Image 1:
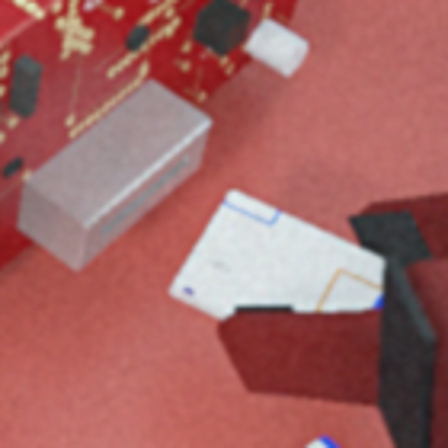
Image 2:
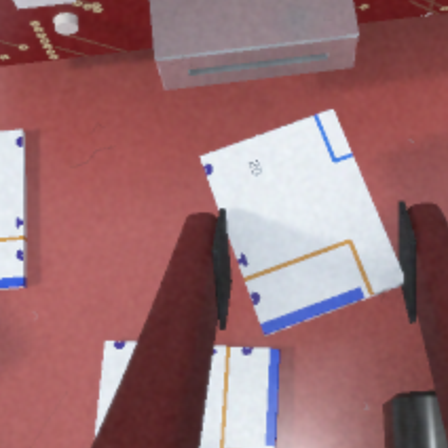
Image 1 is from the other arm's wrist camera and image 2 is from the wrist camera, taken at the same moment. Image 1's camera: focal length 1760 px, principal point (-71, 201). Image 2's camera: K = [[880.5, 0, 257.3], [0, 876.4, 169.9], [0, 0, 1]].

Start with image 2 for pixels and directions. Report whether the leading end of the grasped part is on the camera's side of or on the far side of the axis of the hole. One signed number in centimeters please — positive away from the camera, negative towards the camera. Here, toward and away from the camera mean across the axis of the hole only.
0.14

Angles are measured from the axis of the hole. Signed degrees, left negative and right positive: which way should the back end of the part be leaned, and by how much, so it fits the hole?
-13°

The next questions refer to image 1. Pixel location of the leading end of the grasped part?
(201, 241)

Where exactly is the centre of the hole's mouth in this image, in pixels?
(145, 195)

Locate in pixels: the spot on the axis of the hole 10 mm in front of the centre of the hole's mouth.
(191, 227)

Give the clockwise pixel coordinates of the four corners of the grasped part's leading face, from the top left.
(231, 190), (229, 198), (170, 293), (172, 286)

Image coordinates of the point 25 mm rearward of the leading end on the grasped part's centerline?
(337, 304)

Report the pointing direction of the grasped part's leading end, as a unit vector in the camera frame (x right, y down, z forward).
[-0.86, -0.42, 0.29]

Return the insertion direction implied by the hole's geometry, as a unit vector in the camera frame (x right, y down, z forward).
[-0.73, -0.55, 0.41]

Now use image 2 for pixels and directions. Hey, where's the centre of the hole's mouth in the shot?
(258, 64)

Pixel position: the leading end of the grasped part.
(266, 134)

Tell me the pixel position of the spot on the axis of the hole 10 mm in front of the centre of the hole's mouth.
(265, 117)

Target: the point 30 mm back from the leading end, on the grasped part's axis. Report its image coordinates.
(331, 297)

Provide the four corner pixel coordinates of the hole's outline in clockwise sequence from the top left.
(187, 69), (328, 53), (327, 59), (189, 76)

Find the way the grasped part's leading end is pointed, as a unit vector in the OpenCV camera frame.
[-0.34, -0.89, 0.32]

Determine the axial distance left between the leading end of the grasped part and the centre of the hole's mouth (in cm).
1.25 cm

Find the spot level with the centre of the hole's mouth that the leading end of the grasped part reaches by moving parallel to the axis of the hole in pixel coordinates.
(258, 68)

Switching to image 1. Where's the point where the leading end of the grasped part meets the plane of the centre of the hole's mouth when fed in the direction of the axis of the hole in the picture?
(144, 200)
